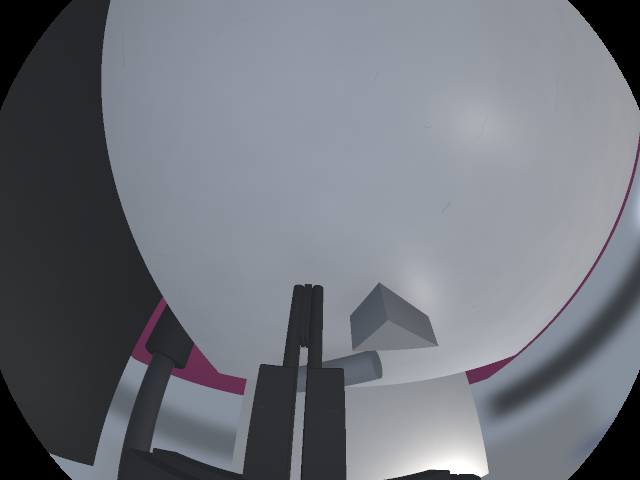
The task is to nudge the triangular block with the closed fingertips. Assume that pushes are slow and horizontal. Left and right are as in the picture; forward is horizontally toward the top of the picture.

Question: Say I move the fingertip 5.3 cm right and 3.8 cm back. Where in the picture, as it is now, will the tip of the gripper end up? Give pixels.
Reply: (372, 319)

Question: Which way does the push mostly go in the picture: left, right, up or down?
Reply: right

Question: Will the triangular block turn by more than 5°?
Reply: No
